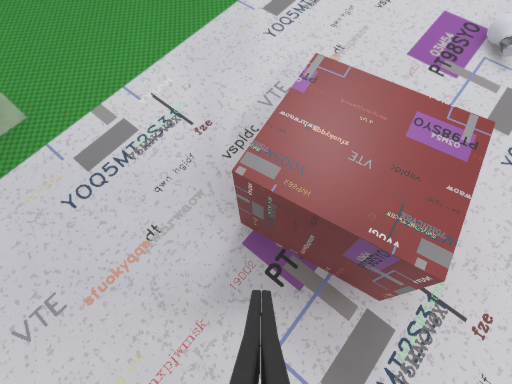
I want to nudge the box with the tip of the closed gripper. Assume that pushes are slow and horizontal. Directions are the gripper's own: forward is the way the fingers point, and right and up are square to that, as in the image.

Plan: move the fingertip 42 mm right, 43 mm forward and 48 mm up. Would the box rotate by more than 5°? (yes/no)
no

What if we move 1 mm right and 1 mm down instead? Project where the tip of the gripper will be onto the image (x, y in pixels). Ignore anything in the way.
(262, 312)

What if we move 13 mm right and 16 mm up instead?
(292, 279)

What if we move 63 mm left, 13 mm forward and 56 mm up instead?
(118, 178)

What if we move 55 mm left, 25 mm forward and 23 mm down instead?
(161, 312)

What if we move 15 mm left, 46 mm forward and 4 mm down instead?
(236, 264)

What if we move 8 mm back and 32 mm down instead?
(259, 380)
